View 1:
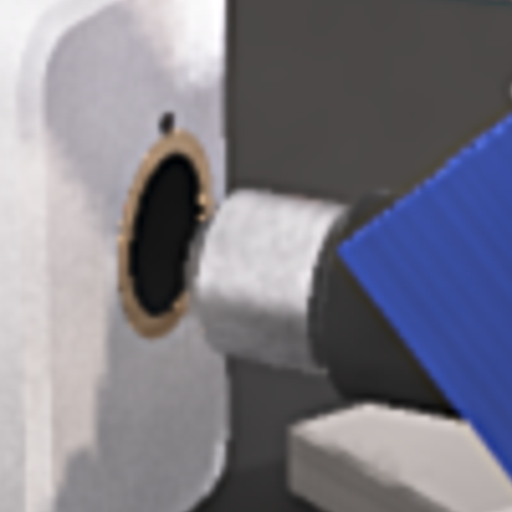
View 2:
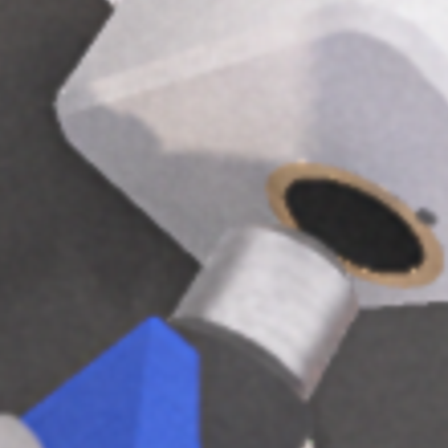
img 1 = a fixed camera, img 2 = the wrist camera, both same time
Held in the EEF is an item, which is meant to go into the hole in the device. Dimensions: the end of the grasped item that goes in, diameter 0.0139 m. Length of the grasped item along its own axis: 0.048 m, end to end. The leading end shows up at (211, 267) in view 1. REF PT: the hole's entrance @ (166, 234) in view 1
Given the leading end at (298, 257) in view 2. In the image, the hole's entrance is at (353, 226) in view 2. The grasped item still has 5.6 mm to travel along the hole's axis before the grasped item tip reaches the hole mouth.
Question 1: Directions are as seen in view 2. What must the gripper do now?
Shift the item 2.9 mm right. Then push it straight in.
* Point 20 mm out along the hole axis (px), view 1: (384, 271)
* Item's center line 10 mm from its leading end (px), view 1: (321, 287)
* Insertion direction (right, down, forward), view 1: [-0.86, -0.10, 0.50]
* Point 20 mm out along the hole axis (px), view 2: (251, 405)
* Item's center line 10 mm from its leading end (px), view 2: (246, 346)
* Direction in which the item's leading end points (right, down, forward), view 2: [0.48, -0.81, 0.34]
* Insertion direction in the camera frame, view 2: [0.48, -0.81, 0.34]
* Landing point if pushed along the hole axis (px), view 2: (326, 209)
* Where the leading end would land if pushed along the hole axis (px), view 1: (152, 257)
